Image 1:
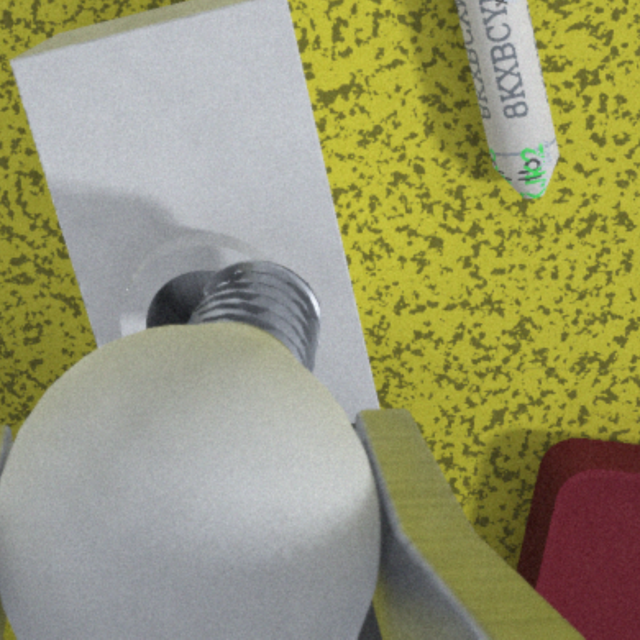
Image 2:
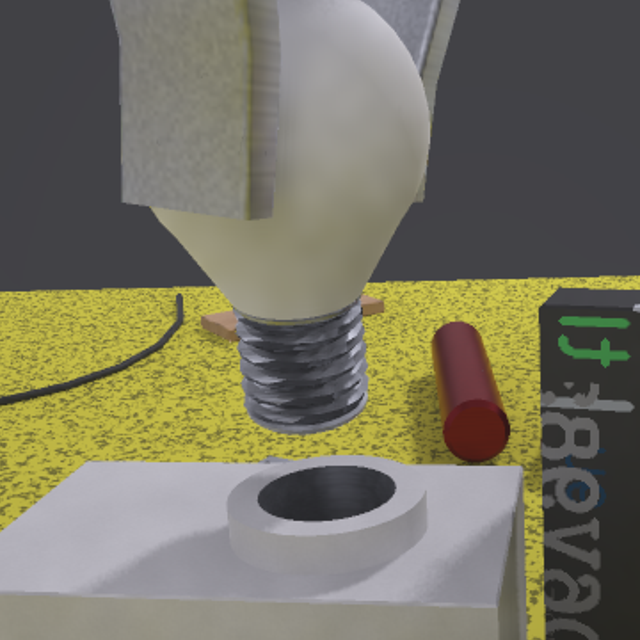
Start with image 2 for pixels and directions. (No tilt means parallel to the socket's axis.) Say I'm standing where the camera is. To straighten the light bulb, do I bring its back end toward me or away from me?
Away
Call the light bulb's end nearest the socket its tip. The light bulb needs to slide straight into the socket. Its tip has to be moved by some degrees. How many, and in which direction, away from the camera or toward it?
12 degrees, toward the camera.
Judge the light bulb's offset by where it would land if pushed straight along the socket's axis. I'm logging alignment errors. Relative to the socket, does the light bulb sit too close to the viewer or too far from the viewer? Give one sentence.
It sits too far from the viewer.
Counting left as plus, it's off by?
2.5 mm
